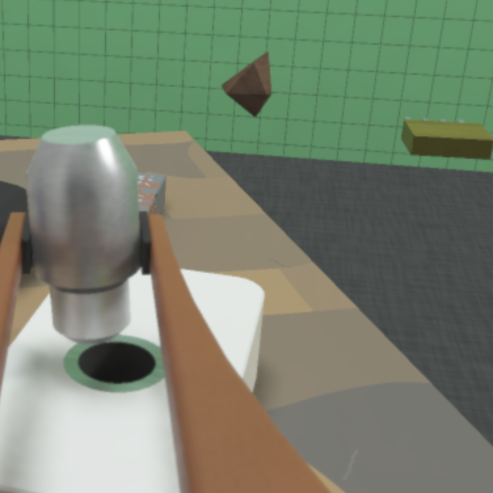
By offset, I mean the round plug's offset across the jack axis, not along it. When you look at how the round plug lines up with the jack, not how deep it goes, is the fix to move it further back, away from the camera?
Yes

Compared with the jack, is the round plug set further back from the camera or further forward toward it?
Further forward

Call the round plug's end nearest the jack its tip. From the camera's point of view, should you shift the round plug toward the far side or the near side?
The far side

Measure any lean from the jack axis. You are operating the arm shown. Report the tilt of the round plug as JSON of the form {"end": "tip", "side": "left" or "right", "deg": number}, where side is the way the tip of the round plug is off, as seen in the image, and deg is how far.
{"end": "tip", "side": "right", "deg": 4}

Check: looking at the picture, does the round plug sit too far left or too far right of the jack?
Too far left

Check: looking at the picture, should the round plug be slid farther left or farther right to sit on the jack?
Farther right

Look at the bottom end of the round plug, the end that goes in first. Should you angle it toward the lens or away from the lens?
away

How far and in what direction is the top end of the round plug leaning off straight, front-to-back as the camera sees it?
3° away from the camera

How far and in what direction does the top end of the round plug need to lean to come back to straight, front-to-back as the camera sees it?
3° toward the camera
